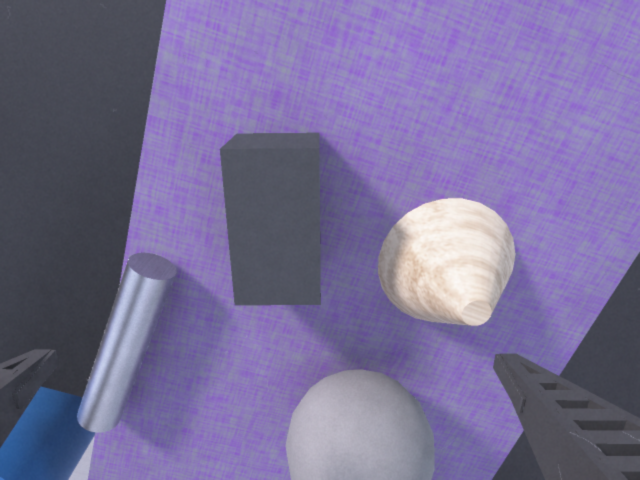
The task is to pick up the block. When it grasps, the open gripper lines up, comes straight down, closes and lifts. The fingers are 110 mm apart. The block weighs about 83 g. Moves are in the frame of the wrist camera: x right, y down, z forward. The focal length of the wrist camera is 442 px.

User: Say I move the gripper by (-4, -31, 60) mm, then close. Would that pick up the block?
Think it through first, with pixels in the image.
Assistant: Open fingertips: (140, 235) and (423, 238)
Their height above the table: 43 mm
Way in: clear.
Between the pads: nothing. They close 6 mm short of it.
Answer: No
